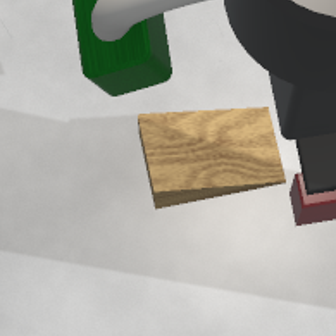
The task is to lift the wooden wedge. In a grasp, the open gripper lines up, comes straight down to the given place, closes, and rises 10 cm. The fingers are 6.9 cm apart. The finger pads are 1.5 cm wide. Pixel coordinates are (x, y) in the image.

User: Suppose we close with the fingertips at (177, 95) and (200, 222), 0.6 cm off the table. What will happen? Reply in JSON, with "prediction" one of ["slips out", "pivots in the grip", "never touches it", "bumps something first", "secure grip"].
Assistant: {"prediction": "secure grip"}
